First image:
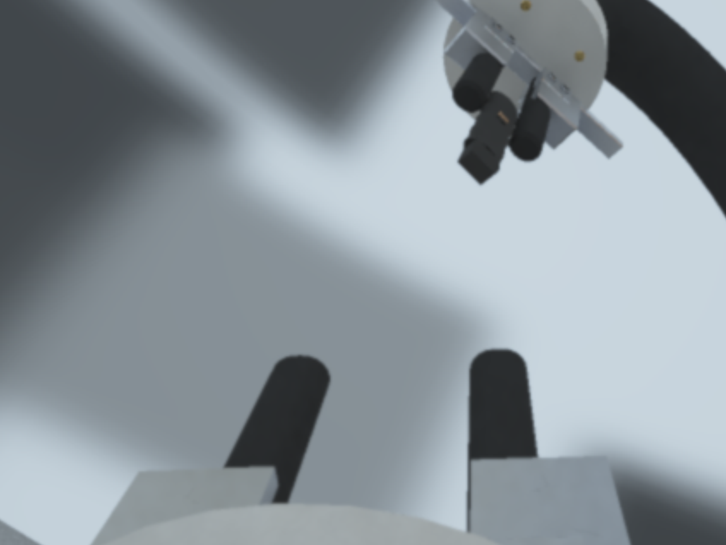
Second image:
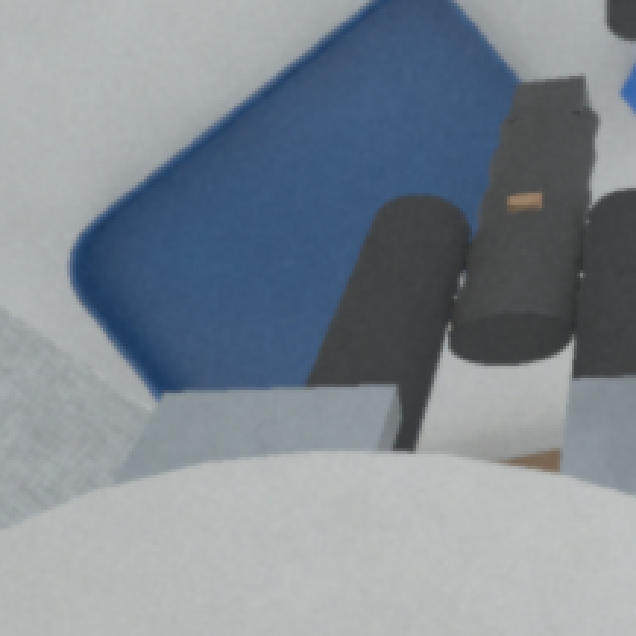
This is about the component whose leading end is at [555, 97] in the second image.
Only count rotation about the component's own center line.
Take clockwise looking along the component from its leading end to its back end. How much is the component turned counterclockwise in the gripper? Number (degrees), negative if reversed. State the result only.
-6
